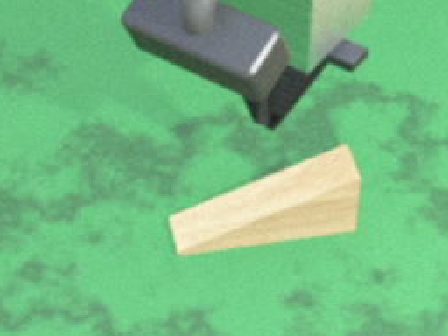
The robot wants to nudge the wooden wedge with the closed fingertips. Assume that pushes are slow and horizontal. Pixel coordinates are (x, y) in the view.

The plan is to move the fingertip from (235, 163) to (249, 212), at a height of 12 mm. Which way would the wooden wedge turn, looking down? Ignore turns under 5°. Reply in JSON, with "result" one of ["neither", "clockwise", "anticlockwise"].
{"result": "anticlockwise"}

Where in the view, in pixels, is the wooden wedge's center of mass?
(287, 204)

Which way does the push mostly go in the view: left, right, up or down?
down
